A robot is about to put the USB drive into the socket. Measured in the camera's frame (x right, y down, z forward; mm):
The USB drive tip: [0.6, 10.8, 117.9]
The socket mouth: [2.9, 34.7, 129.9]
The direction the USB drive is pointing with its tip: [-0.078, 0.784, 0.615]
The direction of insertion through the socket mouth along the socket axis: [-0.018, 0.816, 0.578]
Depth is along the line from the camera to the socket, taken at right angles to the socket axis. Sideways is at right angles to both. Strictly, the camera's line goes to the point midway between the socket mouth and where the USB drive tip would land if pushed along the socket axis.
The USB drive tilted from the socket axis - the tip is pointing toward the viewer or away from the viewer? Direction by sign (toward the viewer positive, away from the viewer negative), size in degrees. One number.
-3
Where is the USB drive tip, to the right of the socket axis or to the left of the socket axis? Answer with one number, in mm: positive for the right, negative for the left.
-3
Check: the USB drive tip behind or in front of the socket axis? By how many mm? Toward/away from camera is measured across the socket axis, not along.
4 mm behind
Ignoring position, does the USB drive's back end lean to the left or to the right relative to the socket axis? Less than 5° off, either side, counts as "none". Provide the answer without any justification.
none
